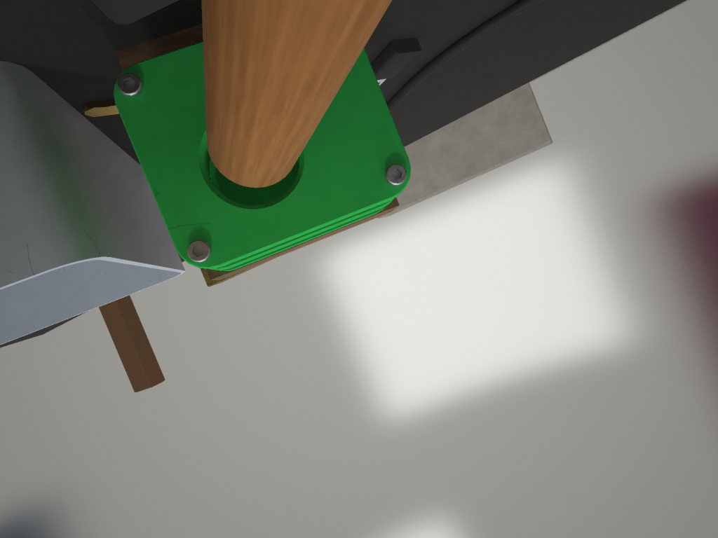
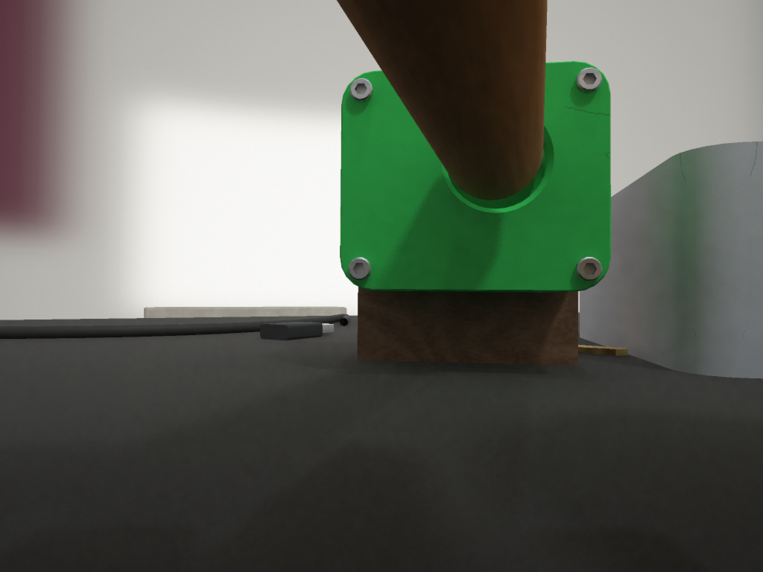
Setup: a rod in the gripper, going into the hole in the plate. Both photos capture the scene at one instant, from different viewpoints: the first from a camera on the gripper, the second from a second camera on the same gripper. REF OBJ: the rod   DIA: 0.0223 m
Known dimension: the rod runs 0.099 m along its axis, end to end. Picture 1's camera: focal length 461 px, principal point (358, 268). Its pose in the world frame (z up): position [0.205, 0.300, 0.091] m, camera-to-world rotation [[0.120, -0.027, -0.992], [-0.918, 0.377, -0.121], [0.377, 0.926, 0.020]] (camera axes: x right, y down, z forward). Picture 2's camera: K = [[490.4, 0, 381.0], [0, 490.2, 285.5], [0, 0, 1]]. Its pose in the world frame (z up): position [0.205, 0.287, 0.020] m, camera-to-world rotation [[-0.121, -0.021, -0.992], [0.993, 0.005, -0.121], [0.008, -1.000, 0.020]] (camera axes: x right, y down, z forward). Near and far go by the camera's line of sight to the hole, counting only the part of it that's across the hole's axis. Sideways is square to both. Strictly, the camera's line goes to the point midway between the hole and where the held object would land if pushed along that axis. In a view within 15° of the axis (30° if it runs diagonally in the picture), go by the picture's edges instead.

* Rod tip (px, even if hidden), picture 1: (252, 146)
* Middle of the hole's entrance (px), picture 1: (252, 157)
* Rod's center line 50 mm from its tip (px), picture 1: (280, 39)
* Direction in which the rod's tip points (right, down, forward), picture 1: [-0.30, 0.07, 0.95]
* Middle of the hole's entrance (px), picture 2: (496, 157)
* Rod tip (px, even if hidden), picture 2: (494, 155)
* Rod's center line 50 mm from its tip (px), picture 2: (463, 48)
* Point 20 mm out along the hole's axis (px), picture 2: (507, 131)
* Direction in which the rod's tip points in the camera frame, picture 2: [0.30, 0.05, 0.95]
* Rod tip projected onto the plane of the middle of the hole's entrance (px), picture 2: (491, 162)
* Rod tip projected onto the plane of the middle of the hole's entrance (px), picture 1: (255, 152)

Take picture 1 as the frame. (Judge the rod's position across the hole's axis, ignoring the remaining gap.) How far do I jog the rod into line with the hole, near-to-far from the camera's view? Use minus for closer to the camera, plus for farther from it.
-1.1 mm

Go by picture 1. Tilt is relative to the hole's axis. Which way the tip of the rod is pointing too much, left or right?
It points too much to the left.

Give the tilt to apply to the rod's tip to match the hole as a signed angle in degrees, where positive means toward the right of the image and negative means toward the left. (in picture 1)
+11°

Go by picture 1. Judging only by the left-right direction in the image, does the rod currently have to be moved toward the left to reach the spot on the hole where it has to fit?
Yes
